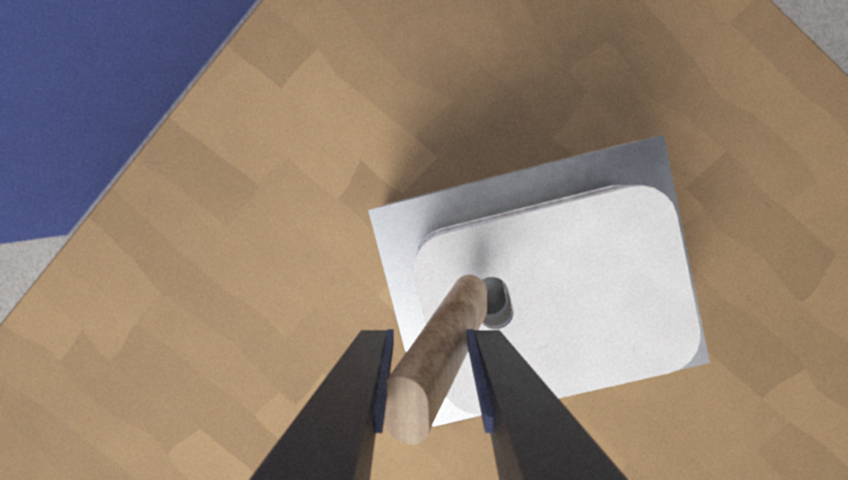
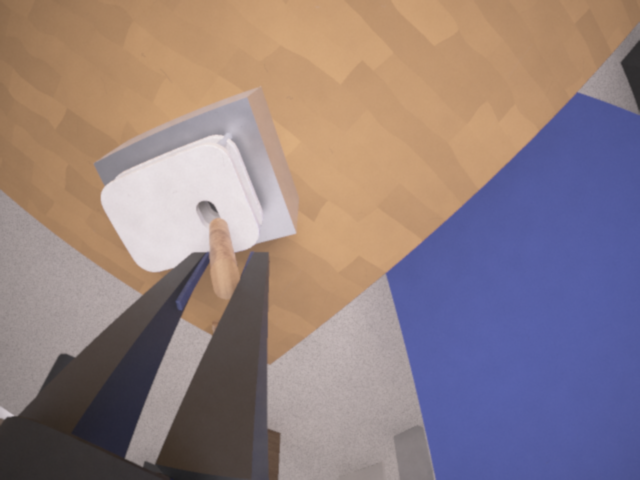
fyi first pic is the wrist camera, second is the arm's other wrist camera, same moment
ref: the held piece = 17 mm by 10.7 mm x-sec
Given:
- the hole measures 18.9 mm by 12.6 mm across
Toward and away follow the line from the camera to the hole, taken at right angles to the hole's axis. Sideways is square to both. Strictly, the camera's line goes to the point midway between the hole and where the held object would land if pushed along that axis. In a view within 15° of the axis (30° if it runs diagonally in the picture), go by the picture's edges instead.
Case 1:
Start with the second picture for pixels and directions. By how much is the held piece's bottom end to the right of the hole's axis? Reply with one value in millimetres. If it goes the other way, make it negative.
+9.9
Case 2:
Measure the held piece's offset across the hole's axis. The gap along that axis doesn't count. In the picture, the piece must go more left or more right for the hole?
More left
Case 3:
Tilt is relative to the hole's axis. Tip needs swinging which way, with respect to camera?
Toward the camera.
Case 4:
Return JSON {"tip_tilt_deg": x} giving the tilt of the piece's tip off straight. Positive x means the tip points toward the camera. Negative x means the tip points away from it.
{"tip_tilt_deg": -20.0}
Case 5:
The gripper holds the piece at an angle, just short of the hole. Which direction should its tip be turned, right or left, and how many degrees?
Right, 8.2 degrees
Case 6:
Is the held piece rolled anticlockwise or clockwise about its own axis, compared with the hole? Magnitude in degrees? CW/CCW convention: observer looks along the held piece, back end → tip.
Clockwise, 14.4°
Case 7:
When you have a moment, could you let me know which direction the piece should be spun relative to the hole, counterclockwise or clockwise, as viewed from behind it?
Counterclockwise
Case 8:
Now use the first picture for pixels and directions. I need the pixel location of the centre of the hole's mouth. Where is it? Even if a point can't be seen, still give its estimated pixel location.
(493, 303)
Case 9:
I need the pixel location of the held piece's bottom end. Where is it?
(470, 299)
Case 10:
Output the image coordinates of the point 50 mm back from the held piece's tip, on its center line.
(416, 390)
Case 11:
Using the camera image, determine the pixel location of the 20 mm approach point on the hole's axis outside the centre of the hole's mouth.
(501, 319)
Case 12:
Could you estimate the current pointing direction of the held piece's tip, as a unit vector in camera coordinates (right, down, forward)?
[0.33, -0.30, 0.89]
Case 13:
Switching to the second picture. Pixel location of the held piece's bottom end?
(219, 233)
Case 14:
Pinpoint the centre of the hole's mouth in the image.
(208, 215)
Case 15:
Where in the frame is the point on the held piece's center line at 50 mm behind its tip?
(224, 271)
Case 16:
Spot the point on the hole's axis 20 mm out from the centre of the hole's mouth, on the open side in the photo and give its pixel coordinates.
(198, 233)
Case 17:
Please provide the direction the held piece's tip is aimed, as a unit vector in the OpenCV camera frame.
[-0.32, -0.32, 0.89]
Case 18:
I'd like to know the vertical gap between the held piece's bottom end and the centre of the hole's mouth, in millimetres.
12.9 mm
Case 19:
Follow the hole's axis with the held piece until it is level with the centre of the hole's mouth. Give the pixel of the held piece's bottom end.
(224, 221)
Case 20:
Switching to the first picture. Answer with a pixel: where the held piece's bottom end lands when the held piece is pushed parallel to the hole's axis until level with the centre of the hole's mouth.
(467, 290)
